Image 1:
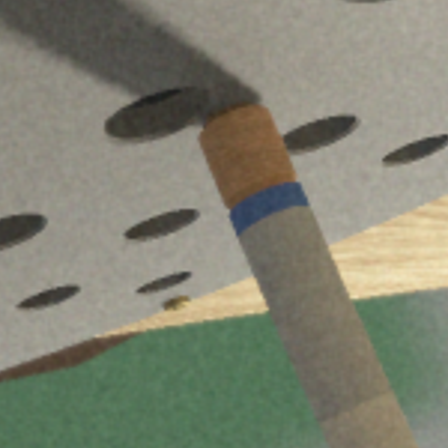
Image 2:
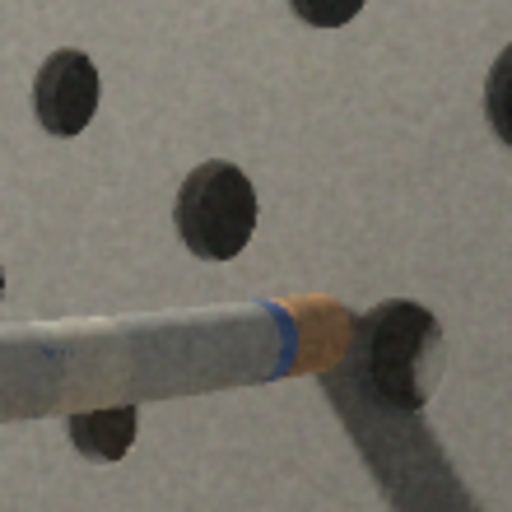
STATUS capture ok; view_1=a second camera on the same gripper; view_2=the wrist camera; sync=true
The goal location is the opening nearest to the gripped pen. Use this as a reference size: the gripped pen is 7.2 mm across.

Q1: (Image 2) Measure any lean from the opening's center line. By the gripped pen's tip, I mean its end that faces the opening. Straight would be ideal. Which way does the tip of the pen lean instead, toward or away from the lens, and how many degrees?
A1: Toward the lens, 3°

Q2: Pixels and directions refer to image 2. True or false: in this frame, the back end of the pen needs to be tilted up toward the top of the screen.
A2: True

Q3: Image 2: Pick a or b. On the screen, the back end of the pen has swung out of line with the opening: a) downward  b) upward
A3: a

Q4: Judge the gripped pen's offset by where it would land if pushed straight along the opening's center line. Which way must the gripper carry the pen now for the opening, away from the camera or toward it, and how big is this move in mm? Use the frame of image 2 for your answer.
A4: Toward the camera, 7.3 mm.

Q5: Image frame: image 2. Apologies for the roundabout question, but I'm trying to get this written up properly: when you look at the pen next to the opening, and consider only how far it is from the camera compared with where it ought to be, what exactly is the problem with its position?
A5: It's too far from the camera

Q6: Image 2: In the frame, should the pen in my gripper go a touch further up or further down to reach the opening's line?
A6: down

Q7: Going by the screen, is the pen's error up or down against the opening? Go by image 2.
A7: The error is up on the screen.

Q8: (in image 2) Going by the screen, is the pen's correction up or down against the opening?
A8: The correction is down on the screen.
